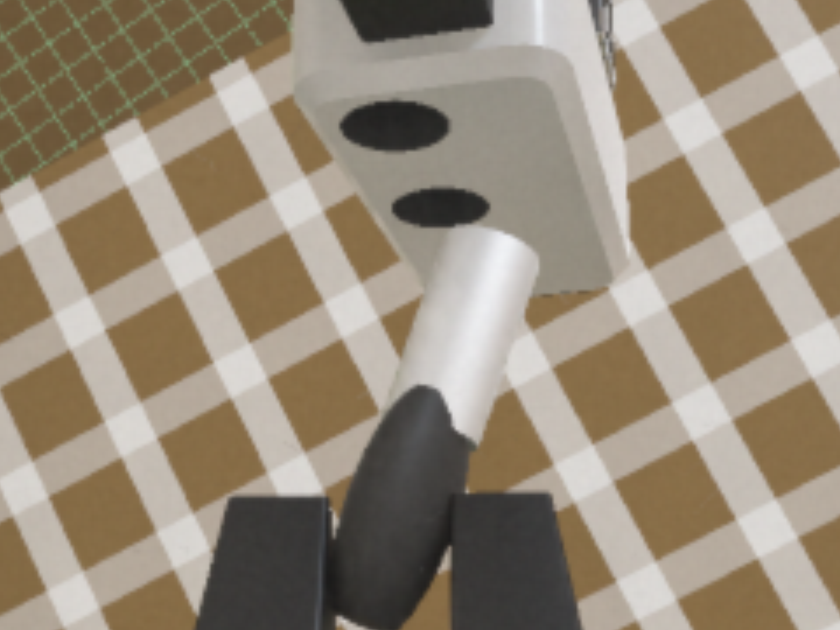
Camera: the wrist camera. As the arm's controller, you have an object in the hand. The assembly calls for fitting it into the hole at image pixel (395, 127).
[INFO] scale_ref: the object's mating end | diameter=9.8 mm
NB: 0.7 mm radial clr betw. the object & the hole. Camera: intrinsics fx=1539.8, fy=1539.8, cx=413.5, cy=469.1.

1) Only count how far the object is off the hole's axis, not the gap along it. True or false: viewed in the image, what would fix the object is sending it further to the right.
False
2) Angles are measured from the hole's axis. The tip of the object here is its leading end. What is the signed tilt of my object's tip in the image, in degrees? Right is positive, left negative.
19°
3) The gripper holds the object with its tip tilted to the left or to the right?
The tip is tilted to the right.
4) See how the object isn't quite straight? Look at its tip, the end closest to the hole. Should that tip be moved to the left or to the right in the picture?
Left
